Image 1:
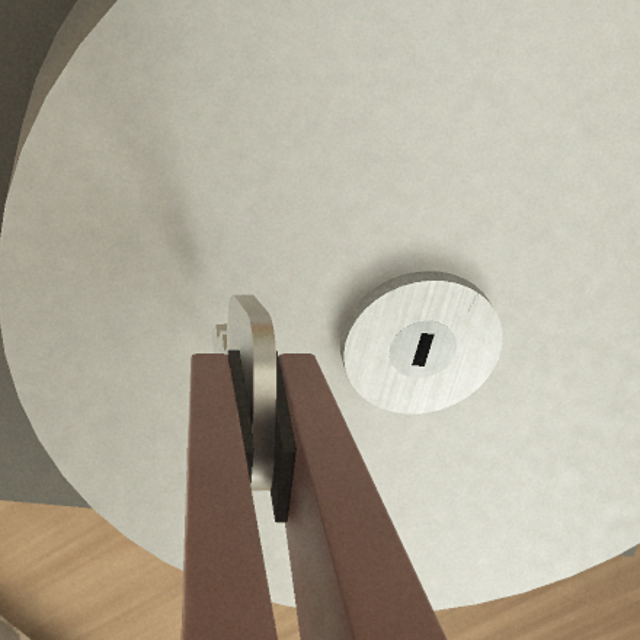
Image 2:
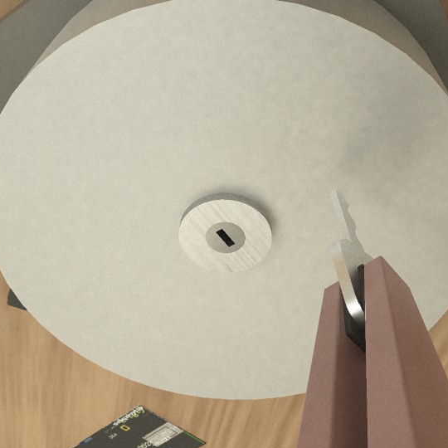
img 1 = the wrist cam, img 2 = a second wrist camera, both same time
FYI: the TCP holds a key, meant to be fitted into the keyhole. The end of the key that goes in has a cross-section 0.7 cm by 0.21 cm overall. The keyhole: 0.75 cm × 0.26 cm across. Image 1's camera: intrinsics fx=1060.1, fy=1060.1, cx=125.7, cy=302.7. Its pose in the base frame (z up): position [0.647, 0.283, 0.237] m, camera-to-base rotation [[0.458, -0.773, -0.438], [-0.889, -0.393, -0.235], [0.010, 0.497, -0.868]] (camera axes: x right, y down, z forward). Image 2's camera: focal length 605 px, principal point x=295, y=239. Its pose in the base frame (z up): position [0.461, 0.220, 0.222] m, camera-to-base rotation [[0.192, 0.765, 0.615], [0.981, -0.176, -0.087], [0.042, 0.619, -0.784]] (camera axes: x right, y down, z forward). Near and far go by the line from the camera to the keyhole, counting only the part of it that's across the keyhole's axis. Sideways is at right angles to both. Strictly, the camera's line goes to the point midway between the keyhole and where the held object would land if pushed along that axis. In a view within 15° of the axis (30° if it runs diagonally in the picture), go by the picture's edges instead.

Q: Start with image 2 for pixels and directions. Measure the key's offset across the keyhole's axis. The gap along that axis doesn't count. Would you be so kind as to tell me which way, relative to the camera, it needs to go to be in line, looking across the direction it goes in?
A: Away from the camera

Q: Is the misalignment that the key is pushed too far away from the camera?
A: No

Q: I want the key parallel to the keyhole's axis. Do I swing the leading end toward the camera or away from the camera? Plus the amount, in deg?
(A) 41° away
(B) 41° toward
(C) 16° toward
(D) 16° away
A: D

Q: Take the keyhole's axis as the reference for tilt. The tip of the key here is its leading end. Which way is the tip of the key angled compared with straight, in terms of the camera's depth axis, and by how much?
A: Toward the camera, 16°

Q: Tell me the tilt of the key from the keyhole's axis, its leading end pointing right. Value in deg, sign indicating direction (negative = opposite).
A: -9

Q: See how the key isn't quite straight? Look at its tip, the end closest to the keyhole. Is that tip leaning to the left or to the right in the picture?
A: Left
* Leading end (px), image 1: x=217, y=334
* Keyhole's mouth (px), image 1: x=422, y=349
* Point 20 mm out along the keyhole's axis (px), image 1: x=451, y=410
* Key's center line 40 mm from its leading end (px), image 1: x=253, y=396
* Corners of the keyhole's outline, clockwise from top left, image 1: x=421, y=332, x=434, y=334, x=424, y=366, x=411, y=365
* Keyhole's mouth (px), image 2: x=225, y=237
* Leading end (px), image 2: x=336, y=190
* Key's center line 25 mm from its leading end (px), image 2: x=358, y=257
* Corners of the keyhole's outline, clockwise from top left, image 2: x=215, y=232, x=222, y=228, x=235, y=243, x=228, y=247
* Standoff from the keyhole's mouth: 4 mm
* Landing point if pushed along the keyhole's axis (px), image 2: x=335, y=183
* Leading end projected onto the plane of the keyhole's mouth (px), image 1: x=216, y=323

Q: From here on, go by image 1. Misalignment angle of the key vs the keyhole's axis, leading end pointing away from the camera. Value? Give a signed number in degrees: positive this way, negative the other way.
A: 16
